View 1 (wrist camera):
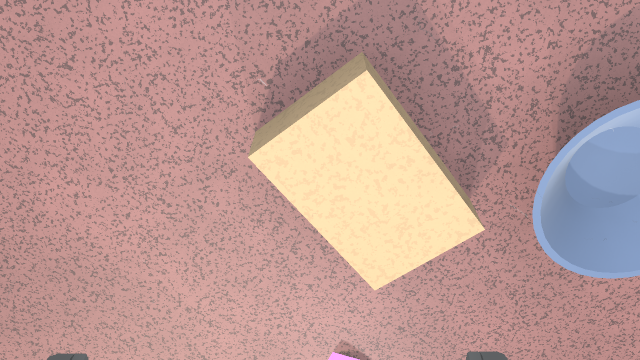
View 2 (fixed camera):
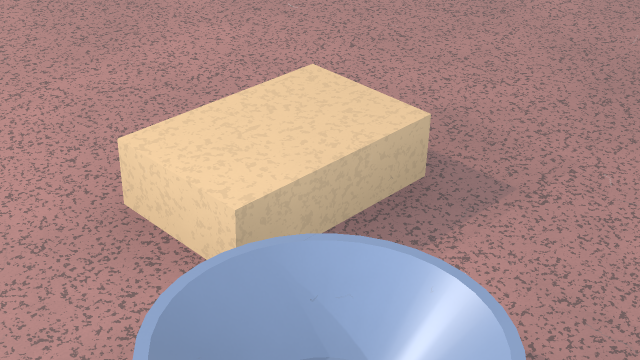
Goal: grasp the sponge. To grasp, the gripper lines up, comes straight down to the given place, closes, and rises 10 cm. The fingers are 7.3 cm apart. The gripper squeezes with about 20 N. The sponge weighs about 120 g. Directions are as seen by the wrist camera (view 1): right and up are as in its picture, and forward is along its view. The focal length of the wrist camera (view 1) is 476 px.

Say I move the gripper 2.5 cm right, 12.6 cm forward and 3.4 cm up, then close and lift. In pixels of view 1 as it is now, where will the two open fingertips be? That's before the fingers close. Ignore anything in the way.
[276, 183] and [436, 181]

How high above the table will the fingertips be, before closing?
1.6 cm

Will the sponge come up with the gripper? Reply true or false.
false
